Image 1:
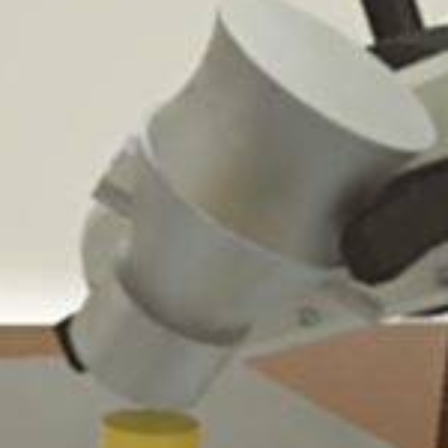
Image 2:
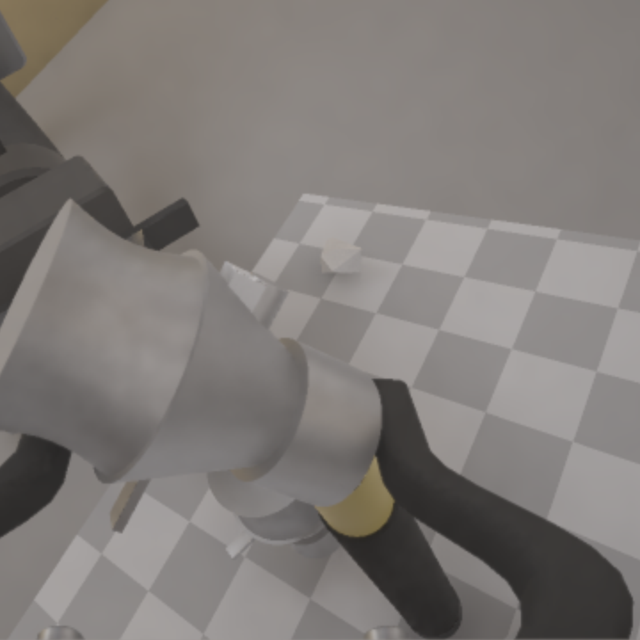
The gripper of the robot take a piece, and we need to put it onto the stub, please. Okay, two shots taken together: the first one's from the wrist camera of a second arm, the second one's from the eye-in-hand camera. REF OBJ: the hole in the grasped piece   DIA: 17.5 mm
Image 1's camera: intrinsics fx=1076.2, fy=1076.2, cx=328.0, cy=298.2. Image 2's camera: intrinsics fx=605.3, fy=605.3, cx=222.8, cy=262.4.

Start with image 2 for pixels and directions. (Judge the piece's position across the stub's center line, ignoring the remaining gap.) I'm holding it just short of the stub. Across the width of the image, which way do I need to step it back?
To the left.
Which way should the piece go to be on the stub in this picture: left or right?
left
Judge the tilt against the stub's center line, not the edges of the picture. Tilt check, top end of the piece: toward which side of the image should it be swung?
Right
